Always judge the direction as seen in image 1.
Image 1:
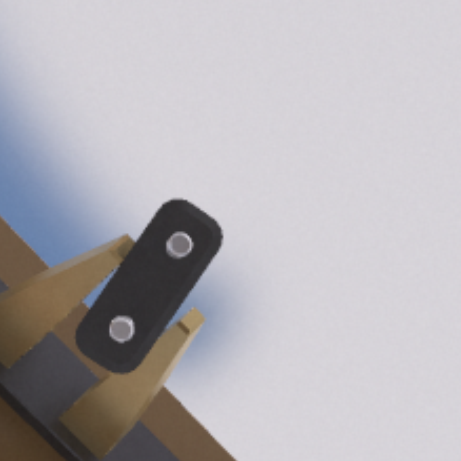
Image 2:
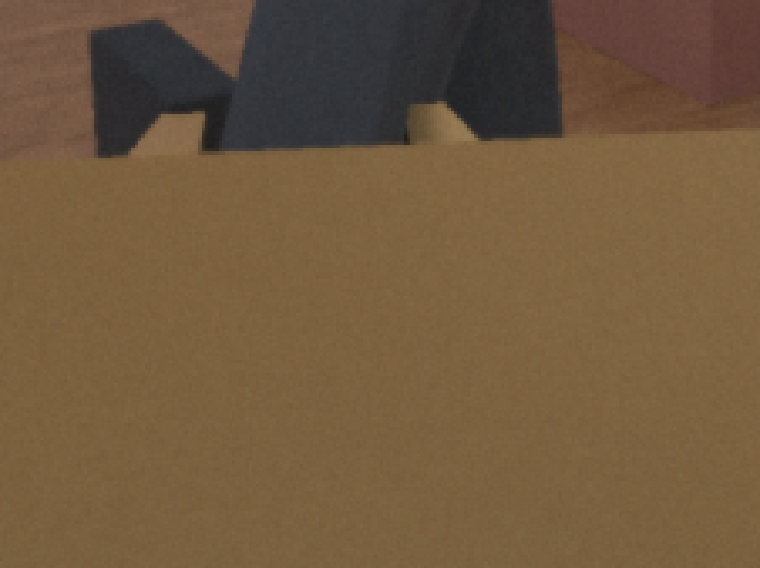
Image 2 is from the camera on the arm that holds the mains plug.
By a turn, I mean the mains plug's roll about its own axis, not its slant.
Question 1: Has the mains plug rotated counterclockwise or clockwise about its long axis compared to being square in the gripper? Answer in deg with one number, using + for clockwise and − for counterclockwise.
-13
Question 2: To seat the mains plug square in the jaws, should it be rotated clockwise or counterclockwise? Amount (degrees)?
Clockwise, 13°
